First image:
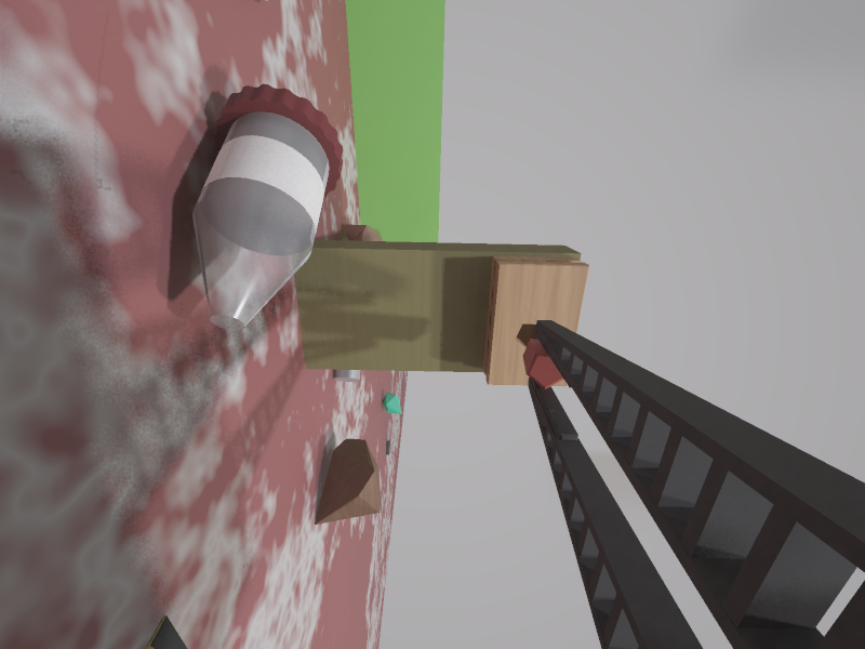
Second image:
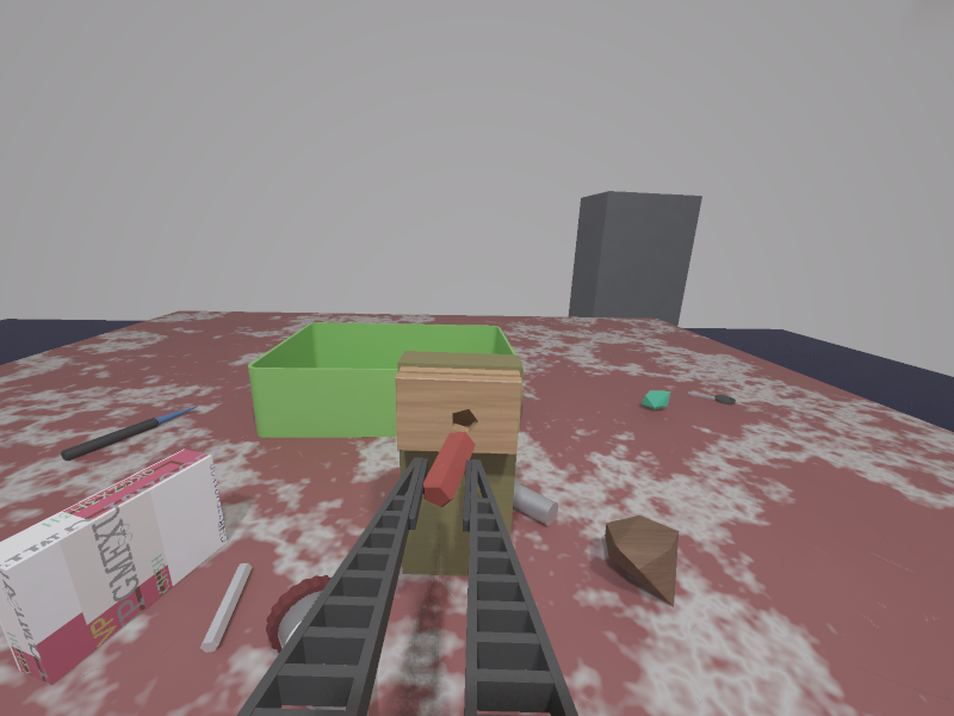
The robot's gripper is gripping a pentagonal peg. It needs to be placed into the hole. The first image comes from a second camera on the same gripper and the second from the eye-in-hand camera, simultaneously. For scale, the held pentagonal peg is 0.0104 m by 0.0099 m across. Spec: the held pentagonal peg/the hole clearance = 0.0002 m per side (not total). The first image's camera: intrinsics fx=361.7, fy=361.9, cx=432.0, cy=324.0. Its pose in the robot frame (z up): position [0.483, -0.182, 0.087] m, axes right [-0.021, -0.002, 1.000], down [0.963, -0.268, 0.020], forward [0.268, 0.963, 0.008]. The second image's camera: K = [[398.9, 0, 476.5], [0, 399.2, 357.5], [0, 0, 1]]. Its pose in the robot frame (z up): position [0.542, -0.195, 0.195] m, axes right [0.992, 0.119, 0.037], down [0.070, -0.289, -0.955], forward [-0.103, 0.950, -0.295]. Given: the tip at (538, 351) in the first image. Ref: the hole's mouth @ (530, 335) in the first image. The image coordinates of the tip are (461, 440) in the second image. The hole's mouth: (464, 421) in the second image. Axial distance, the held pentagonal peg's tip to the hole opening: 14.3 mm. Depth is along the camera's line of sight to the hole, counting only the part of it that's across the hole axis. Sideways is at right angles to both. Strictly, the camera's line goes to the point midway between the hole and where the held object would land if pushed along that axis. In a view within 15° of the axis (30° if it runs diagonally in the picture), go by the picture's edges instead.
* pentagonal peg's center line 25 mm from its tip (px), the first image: (546, 369)
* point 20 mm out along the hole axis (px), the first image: (545, 360)
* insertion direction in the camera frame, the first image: [0.00, -0.38, 0.93]
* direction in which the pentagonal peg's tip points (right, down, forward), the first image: [0.21, -0.11, 0.97]
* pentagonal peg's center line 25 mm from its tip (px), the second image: (437, 492)
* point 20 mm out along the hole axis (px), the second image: (462, 447)
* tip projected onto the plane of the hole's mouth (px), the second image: (463, 422)
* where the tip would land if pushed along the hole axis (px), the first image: (528, 334)

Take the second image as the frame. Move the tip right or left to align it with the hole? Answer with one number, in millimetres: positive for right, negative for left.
0.3

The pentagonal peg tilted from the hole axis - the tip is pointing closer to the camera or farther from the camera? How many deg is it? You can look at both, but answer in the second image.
closer, 13 degrees

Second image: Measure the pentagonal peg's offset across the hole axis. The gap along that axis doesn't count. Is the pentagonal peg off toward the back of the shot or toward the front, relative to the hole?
Toward the back

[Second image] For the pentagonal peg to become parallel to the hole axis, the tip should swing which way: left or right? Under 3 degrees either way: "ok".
left

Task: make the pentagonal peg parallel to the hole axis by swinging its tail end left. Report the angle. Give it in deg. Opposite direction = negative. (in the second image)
-14

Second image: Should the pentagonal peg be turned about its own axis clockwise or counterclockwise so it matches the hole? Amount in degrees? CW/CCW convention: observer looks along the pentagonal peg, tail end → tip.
0 degrees

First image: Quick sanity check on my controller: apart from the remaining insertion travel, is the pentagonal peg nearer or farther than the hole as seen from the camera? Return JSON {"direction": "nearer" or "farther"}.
{"direction": "nearer"}

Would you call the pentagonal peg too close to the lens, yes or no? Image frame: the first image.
Yes
